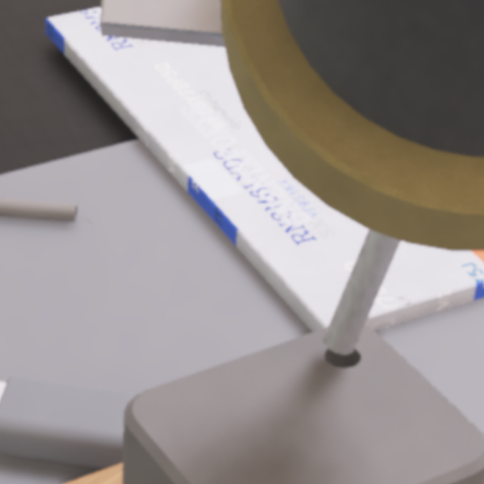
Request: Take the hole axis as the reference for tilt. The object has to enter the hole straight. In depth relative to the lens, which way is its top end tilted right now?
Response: Away from the lens

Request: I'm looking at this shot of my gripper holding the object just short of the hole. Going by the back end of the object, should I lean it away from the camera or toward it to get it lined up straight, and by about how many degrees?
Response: Toward the camera, 2°

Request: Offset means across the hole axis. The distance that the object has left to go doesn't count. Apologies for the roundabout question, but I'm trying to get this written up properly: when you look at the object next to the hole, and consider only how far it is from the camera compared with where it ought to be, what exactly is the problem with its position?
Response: It's too close to the camera

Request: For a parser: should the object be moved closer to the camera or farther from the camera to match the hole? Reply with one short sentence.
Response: It should be moved farther from the camera.

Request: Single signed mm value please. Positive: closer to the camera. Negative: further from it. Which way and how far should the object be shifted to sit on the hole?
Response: -1.3

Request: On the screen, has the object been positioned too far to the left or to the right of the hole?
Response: It has been positioned too far to the left.

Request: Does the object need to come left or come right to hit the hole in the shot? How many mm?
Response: Right, 1.2 mm

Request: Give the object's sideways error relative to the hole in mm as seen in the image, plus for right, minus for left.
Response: -1.2 mm

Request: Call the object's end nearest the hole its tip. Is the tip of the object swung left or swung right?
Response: It's swung left.

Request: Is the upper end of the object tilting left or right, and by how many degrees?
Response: Right, 13 degrees

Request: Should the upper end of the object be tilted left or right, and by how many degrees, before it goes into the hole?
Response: Left, 13 degrees
